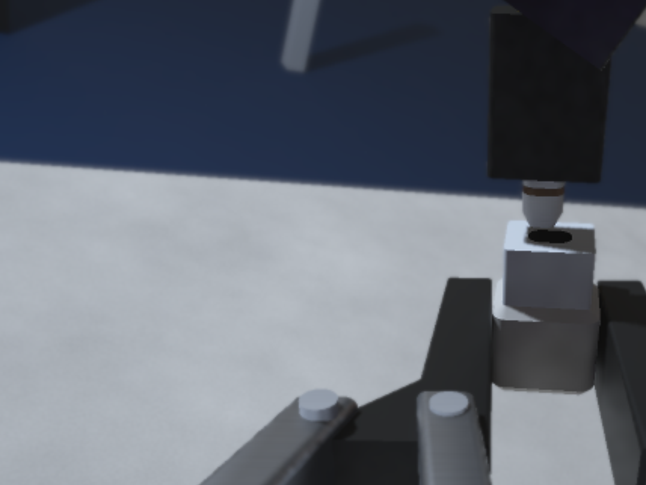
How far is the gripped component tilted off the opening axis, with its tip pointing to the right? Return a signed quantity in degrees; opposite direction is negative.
0

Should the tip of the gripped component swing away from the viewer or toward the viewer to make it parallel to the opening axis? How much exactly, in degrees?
0°

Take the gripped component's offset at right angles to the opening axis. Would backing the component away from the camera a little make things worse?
Yes

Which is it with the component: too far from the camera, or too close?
Too far from the camera, 1.8 mm.
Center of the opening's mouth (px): [550, 236]
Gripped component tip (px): [541, 224]
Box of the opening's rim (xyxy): [528, 229, 572, 243]
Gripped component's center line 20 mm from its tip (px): [548, 87]
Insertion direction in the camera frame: [0.00, 0.86, 0.50]
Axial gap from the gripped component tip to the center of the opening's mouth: 1.2 mm
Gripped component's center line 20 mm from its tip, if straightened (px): [548, 87]
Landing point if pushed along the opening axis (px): [541, 231]
